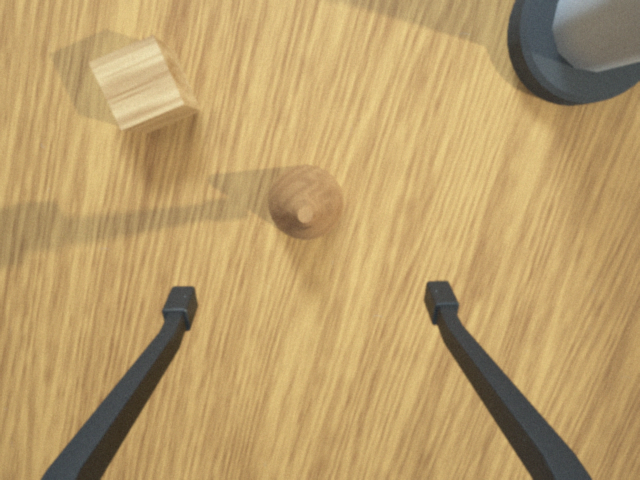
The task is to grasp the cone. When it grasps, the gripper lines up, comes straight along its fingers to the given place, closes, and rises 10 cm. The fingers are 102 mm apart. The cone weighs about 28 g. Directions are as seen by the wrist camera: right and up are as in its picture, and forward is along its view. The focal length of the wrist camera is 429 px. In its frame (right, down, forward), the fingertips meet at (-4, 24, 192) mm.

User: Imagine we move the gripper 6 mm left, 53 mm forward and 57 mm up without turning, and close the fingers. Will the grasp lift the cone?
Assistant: No.
